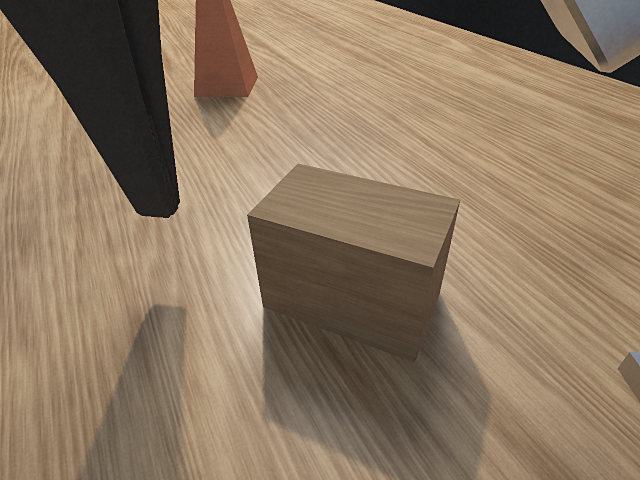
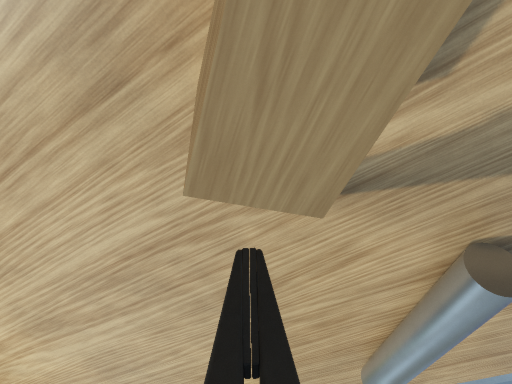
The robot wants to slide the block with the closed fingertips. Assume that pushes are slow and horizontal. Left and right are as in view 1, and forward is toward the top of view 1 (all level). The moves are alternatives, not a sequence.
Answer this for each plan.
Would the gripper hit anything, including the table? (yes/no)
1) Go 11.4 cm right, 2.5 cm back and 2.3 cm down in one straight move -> yes
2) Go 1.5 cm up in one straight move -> no
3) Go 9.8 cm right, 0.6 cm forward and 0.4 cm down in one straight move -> yes
